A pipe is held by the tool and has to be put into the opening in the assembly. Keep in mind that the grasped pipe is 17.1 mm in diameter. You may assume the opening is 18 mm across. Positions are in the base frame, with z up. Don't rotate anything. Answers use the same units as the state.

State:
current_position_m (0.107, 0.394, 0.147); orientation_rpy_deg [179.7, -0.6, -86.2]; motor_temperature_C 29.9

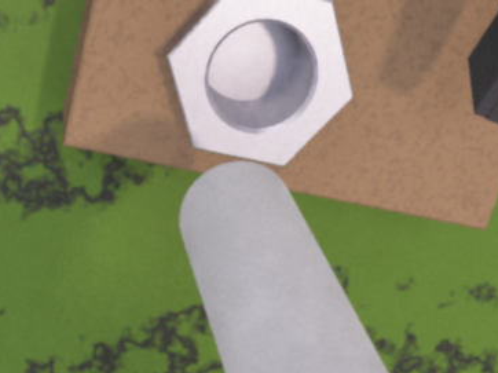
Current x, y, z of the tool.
(0.107, 0.394, 0.147)
